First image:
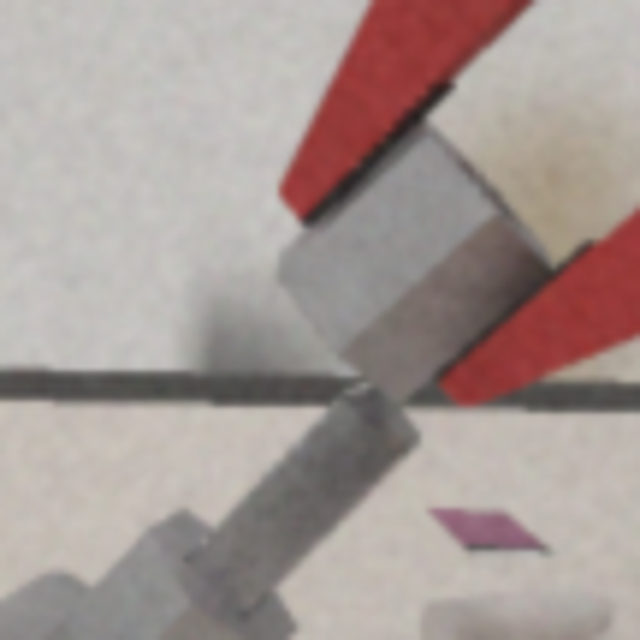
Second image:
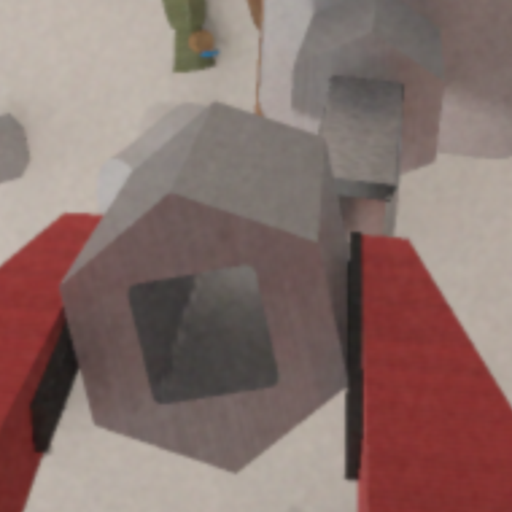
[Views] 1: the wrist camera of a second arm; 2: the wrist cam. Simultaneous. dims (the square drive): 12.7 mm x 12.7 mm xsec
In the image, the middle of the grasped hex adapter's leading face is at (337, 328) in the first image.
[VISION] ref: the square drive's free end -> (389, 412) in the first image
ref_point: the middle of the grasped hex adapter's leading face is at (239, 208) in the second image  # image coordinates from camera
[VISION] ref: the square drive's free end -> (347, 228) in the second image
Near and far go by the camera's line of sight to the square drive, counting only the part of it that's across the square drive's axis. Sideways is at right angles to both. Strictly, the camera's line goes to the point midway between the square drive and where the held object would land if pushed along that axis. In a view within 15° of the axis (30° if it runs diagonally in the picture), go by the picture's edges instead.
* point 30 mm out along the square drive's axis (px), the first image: (534, 265)
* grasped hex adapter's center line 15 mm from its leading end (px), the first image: (412, 260)
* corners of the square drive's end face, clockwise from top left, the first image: (354, 391), (374, 381), (423, 432), (405, 444)
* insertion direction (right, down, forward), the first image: [-0.62, 0.68, 0.40]
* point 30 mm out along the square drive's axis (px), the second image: (324, 387)
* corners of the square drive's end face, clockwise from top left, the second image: (311, 187), (390, 198), (383, 268), (306, 257)
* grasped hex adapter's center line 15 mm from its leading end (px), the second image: (223, 264)
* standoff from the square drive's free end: 2.6 mm
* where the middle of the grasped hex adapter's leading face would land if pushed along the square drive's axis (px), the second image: (243, 198)
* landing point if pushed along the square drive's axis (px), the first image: (325, 340)
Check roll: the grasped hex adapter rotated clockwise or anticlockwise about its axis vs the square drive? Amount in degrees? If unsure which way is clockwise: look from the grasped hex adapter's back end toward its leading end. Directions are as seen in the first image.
16° anticlockwise
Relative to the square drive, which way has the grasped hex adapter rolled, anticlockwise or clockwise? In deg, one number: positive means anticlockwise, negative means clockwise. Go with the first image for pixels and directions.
16
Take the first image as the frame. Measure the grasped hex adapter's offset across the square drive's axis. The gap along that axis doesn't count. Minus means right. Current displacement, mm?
14.1 mm
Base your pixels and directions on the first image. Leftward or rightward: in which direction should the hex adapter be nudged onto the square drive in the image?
Rightward
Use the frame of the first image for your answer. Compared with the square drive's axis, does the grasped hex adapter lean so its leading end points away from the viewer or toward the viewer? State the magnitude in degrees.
6° toward
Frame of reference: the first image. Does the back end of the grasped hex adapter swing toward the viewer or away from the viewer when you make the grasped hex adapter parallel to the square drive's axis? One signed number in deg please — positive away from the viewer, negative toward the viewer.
-6
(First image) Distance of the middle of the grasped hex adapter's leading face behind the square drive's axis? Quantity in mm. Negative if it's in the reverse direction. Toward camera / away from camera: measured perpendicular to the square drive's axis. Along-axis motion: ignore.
3.8
